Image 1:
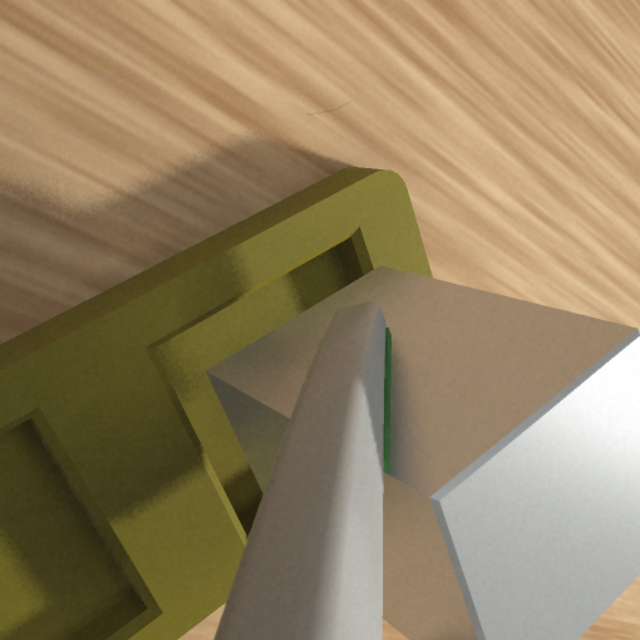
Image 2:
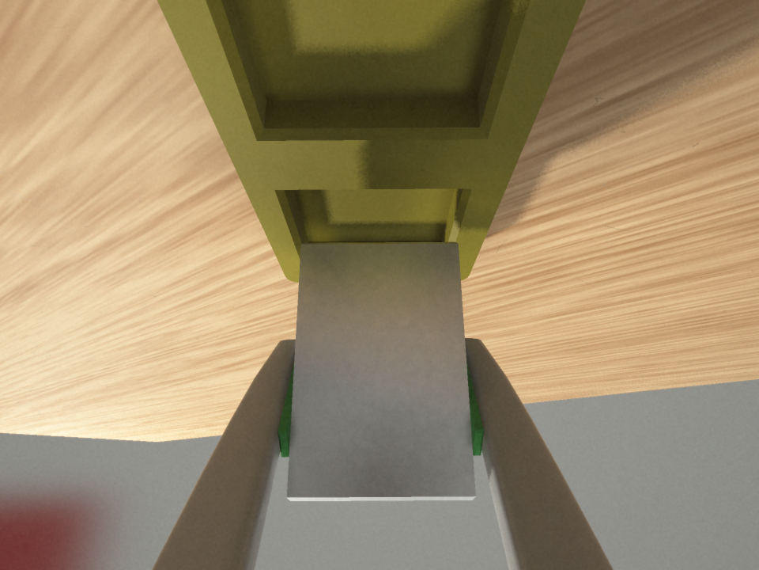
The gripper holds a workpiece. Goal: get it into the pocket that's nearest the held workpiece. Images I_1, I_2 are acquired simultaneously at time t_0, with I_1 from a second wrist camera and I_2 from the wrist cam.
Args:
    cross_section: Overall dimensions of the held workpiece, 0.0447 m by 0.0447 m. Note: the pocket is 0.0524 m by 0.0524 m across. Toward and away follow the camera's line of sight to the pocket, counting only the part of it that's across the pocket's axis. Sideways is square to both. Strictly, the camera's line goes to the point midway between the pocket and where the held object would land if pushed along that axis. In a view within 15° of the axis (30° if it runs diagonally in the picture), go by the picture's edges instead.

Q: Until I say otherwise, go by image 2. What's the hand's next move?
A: It's lined up and straight, so guide it straight in.

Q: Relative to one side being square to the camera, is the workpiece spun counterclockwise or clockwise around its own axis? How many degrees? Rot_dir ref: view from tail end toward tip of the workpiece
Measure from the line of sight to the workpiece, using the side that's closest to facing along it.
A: 0 deg
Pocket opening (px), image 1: (303, 388)
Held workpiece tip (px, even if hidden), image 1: (330, 402)
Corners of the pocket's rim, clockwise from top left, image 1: (157, 350), (355, 237), (415, 417), (250, 539)
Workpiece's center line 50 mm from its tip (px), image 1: (492, 482)
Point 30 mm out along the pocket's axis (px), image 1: (380, 427)
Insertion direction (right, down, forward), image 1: [-0.62, -0.22, 0.76]
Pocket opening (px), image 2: (374, 234)
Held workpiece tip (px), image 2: (379, 271)
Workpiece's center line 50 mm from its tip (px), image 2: (380, 431)
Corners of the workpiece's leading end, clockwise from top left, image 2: (304, 242), (454, 241), (438, 294), (320, 295)
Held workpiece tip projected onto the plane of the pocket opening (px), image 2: (379, 232)
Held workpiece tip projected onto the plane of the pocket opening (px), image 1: (297, 385)

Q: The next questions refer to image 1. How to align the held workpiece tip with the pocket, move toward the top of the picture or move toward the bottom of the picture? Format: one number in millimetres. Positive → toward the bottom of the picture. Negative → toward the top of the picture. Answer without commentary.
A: 0
